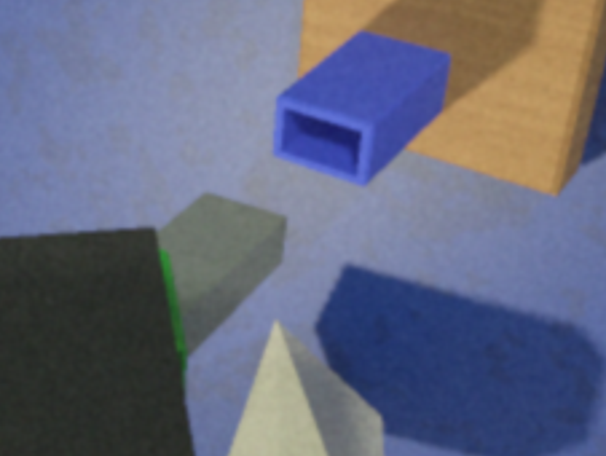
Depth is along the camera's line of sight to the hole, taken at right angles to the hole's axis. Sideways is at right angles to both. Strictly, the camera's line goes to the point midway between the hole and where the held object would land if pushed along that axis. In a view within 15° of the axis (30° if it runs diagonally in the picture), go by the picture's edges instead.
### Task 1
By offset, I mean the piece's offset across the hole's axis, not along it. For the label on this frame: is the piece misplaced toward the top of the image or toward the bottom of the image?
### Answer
Bottom
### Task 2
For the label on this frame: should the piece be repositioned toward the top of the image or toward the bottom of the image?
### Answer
Top
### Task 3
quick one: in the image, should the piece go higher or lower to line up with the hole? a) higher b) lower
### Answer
a
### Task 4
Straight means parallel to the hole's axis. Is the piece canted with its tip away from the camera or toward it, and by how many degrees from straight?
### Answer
Tip away from the camera, 7°
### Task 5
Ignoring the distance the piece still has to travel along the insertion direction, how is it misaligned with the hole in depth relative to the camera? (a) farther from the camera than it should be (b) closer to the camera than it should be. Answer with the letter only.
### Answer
a
